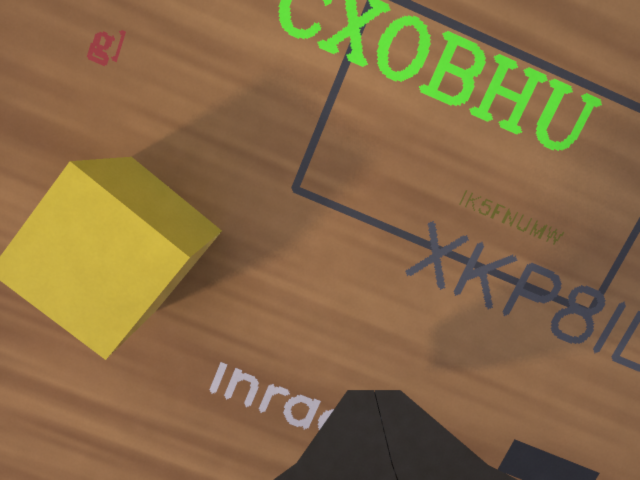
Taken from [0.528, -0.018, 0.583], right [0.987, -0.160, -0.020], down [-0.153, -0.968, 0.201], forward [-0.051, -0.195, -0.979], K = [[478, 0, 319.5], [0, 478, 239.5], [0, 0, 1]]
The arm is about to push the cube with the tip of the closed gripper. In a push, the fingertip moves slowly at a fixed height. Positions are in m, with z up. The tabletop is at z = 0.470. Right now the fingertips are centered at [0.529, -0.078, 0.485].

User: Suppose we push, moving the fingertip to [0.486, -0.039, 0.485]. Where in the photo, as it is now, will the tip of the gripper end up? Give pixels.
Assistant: [152, 275]

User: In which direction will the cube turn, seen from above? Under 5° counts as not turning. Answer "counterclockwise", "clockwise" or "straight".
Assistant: straight

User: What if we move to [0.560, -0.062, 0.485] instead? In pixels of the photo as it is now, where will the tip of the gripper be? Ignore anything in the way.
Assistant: [507, 326]

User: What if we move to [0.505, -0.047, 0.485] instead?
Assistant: [244, 297]
